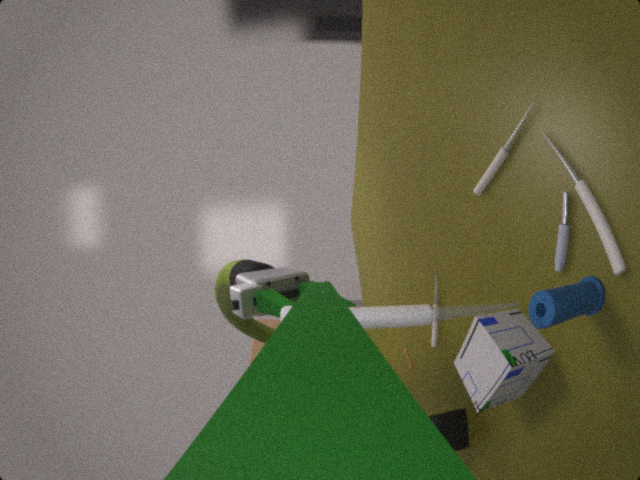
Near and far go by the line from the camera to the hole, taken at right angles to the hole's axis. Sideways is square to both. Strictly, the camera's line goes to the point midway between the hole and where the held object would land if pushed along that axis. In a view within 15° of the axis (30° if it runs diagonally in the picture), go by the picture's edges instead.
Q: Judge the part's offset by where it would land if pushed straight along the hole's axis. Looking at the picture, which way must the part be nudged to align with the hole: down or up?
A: Down
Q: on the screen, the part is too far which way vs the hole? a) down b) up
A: b
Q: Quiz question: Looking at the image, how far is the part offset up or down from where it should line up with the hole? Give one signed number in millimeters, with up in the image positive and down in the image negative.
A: +4 mm
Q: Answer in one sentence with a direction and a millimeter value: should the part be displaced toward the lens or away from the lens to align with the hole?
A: It should be displaced 6 mm toward the lens.
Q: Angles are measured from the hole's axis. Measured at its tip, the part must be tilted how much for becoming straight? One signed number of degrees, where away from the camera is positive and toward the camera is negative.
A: +2°
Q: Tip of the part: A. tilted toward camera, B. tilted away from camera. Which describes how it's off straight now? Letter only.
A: A
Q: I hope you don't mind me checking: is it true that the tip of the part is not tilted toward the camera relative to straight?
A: No
